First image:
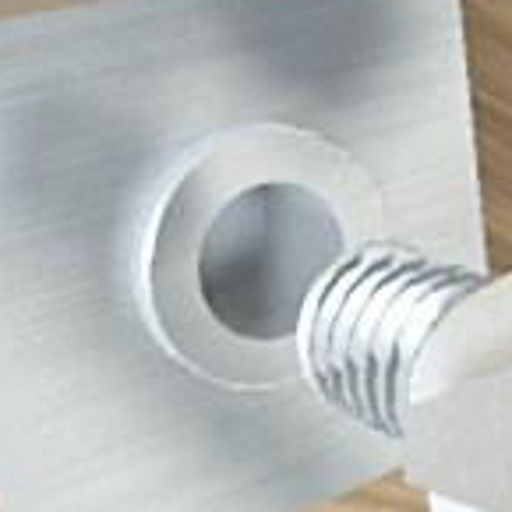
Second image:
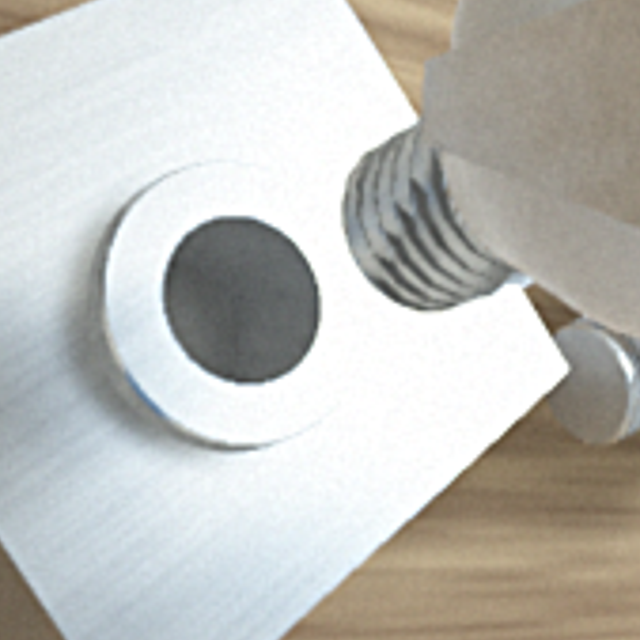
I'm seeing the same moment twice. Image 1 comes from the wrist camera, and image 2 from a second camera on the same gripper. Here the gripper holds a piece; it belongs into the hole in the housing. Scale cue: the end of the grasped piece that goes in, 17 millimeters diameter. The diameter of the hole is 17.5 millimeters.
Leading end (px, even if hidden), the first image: [368, 325]
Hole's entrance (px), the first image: [274, 262]
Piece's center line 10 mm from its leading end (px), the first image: [436, 356]
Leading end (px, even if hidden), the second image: [417, 226]
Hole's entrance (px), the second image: [246, 298]
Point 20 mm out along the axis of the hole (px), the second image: [359, 242]
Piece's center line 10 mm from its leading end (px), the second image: [482, 195]
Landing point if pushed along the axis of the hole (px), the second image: [280, 293]
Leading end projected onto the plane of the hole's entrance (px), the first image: [241, 260]

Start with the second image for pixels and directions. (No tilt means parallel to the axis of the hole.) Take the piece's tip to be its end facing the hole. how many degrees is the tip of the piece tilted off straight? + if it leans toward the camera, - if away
-3°

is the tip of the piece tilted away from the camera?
yes

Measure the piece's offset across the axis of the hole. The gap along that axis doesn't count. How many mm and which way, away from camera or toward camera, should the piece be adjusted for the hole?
3.7 mm toward the camera.

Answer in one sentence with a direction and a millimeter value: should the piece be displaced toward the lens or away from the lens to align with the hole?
It should be displaced 3.7 mm toward the lens.
